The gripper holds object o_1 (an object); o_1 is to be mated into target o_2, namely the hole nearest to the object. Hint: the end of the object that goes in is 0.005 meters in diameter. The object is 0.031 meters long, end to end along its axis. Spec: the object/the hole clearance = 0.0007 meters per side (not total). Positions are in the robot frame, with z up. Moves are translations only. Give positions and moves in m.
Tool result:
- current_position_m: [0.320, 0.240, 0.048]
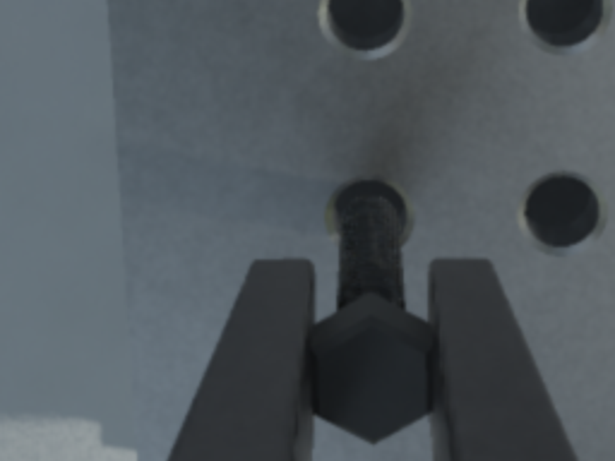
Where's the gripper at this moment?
[0.320, 0.240, 0.048]
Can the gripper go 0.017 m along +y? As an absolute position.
[0.320, 0.257, 0.048]
